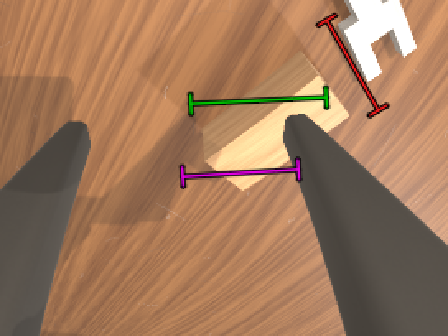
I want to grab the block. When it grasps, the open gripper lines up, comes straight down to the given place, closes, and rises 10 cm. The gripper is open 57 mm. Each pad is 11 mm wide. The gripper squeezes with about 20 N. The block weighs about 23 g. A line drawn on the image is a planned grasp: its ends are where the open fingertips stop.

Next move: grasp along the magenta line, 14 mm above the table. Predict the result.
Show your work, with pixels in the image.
Open fingertips: [182, 176] and [298, 169]
Way in: clear.
The fingers overlap it by 10 mm from their tips.
They meet a corner or a slope.
That's too steep for friction to hold.
Answer: It slips out as the fingers close.
